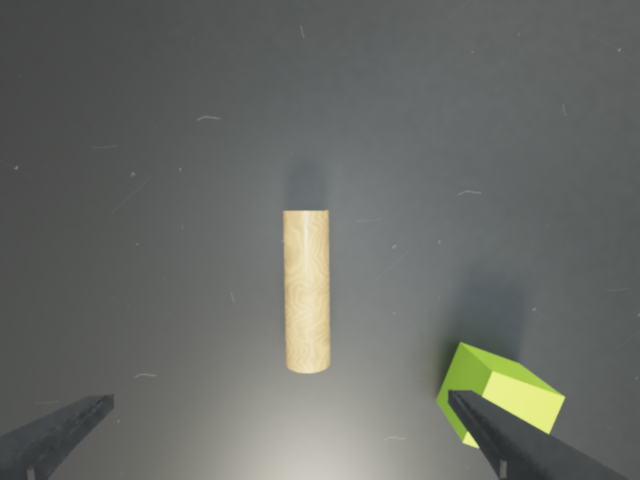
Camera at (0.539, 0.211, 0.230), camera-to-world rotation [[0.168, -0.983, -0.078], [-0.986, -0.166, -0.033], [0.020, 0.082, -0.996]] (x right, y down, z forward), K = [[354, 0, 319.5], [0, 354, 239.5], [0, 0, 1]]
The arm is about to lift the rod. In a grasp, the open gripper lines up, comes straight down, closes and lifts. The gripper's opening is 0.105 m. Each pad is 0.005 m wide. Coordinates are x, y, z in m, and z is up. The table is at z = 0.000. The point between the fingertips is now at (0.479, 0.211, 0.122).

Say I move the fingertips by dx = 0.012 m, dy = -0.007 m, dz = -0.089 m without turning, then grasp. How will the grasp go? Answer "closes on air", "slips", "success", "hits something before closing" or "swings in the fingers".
closes on air
